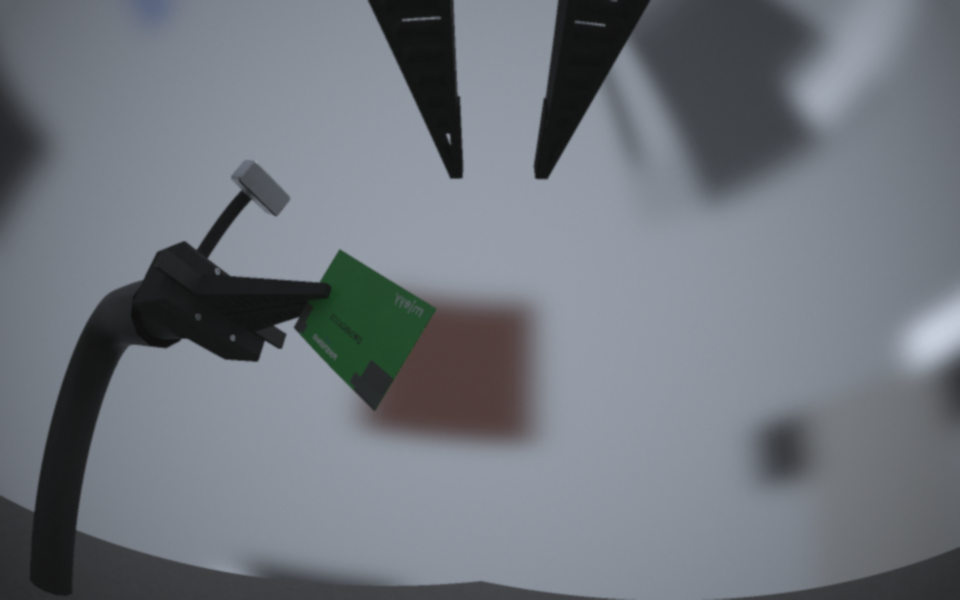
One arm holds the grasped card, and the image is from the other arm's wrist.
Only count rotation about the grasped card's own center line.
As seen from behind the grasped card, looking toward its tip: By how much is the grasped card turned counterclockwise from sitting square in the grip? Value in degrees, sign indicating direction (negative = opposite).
-9.5
